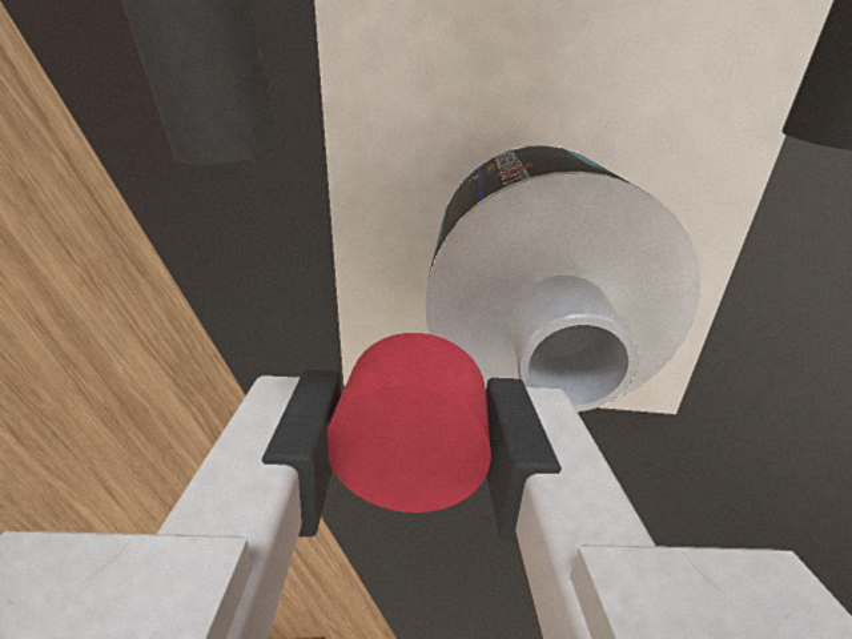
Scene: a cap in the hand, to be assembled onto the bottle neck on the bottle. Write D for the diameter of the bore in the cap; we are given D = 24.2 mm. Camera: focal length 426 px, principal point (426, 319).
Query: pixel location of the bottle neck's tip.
(577, 367)
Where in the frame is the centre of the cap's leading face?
(417, 391)
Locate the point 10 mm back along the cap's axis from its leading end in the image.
(411, 423)
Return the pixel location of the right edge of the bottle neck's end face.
(637, 363)
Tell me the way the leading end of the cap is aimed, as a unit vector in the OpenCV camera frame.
[0.08, -0.44, 0.89]
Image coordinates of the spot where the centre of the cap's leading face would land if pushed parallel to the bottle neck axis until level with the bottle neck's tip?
(418, 386)
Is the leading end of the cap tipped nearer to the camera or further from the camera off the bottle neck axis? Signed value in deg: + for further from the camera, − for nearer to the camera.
1
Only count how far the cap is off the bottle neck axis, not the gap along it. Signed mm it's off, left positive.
32.2 mm
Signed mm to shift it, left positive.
-32.2 mm
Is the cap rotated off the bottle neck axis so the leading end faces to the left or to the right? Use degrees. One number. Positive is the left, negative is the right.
1
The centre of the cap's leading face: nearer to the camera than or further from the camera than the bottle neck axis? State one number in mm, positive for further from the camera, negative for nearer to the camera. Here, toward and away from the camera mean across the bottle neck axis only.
2.5
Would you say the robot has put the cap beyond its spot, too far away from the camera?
Yes
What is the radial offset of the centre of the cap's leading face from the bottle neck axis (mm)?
32.2
